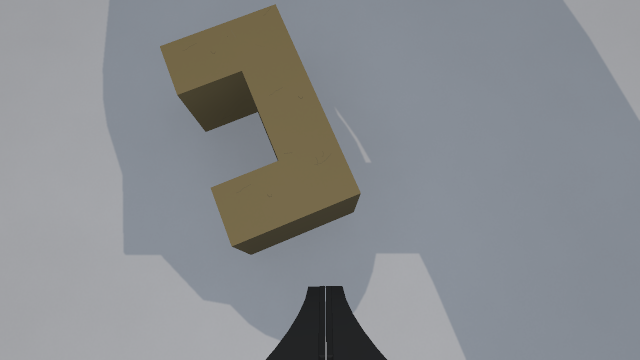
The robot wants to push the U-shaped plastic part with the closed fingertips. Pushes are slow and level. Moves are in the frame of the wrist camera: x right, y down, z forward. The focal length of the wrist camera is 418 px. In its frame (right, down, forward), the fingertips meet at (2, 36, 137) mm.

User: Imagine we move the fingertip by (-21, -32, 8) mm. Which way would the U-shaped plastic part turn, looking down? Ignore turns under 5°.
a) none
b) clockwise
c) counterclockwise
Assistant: b

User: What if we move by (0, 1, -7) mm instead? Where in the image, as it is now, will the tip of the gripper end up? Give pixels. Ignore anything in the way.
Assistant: (325, 301)
